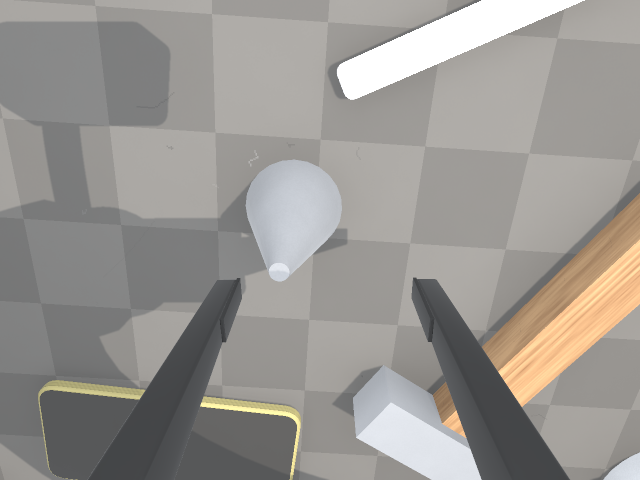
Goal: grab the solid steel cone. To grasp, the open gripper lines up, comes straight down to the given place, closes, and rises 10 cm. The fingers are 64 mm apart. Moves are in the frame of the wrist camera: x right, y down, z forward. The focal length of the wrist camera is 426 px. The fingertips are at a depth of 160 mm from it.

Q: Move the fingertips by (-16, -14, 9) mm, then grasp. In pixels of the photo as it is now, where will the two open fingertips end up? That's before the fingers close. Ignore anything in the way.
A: (204, 249) and (366, 248)

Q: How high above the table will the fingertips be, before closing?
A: 55 mm

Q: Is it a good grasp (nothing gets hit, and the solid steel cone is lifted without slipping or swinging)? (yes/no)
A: yes

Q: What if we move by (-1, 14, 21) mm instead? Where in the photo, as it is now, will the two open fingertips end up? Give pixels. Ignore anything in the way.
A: (248, 314) and (399, 313)

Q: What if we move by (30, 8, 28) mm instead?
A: (320, 299) and (466, 299)

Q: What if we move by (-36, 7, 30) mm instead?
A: (173, 297) and (316, 296)

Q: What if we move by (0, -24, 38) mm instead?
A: (256, 226) and (394, 225)

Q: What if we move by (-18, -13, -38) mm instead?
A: (154, 256) and (377, 255)

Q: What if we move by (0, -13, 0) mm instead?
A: (241, 254) and (412, 253)

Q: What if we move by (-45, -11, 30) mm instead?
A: (153, 256) and (296, 256)

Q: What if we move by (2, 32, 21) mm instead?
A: (256, 357) and (406, 357)
